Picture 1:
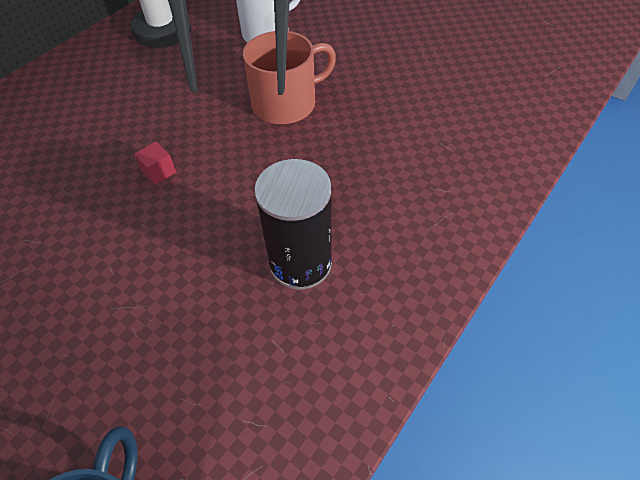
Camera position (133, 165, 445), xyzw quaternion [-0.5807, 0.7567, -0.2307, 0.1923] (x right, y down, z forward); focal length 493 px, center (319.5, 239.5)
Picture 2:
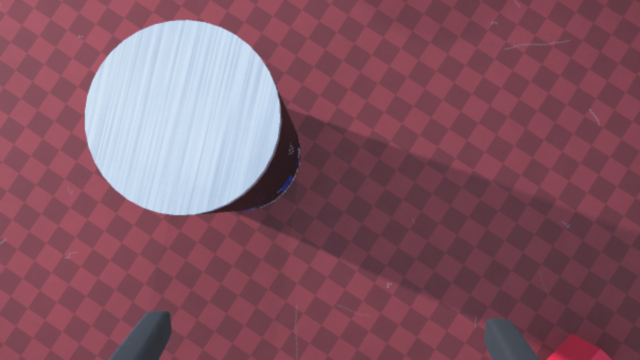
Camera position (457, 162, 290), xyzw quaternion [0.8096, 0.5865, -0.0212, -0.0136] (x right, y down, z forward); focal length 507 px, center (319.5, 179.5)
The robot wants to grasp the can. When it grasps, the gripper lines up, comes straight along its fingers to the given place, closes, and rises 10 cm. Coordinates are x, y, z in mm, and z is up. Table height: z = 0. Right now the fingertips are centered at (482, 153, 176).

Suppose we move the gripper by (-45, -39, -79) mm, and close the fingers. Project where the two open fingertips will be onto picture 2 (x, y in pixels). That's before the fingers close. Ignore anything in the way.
(105, 192) and (286, 195)

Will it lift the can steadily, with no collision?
No.
